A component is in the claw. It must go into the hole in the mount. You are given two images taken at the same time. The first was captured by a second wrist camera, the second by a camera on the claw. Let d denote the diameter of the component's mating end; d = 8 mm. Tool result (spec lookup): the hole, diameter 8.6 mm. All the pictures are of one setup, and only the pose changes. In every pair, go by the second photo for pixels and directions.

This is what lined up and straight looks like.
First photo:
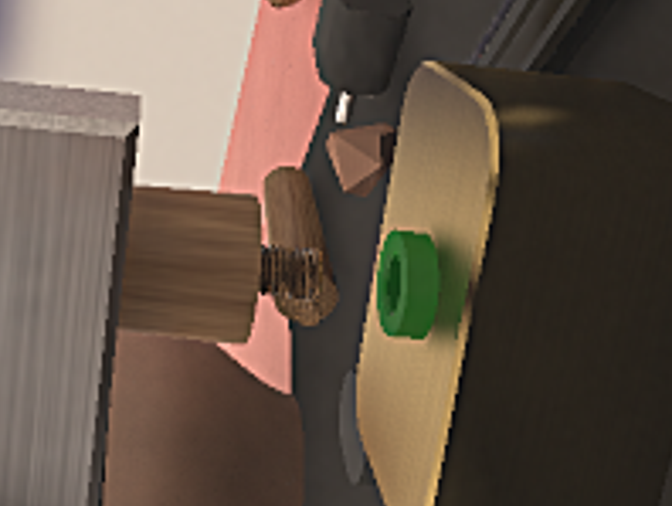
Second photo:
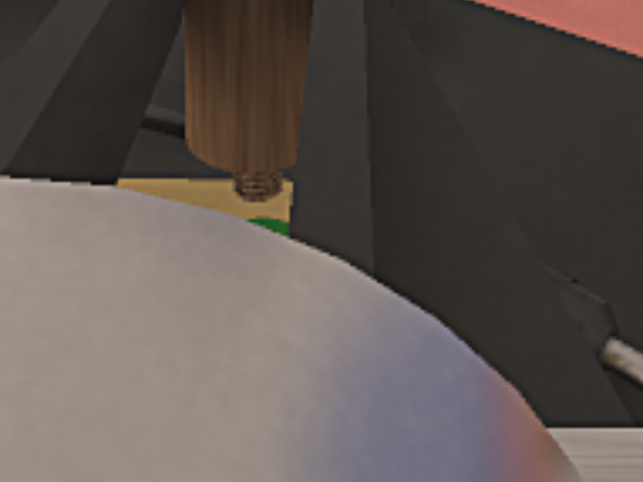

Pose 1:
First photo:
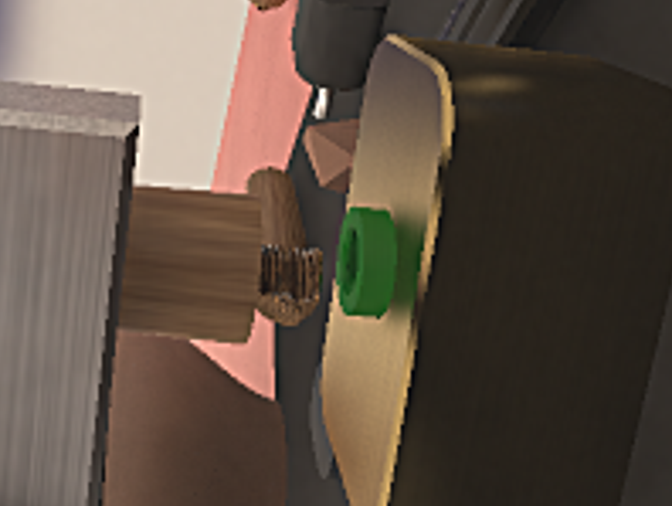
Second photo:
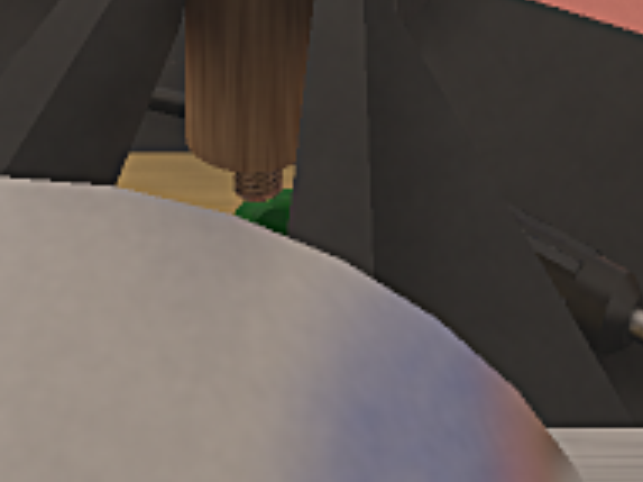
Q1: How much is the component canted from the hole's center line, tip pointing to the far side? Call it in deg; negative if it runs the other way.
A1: 0
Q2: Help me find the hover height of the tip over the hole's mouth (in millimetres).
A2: 4

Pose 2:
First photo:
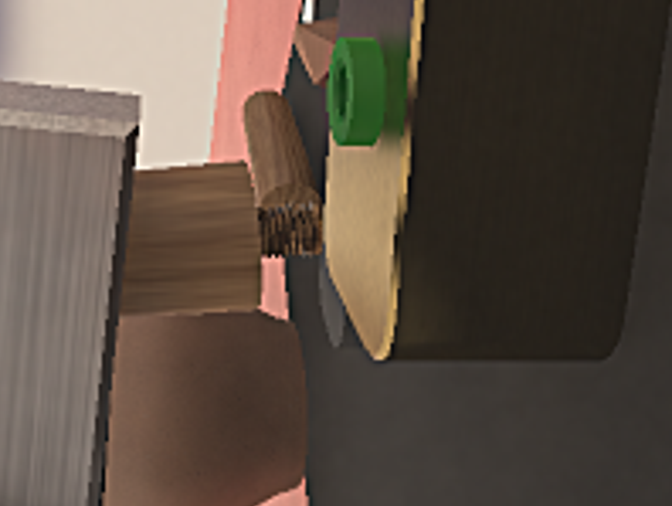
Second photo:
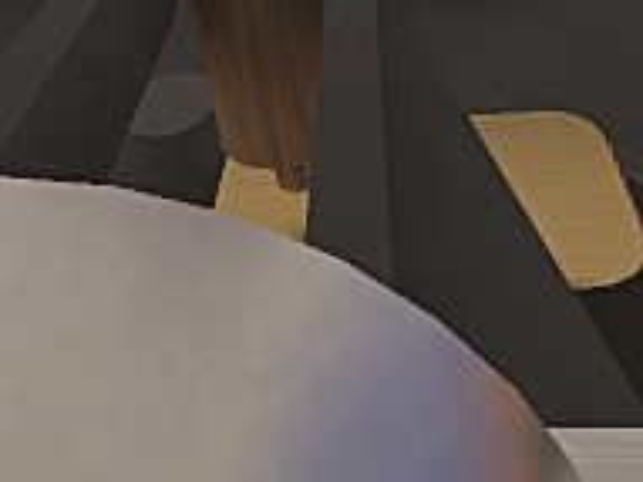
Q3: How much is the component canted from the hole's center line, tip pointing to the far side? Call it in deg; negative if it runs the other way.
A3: 1
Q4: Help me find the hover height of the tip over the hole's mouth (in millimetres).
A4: 2
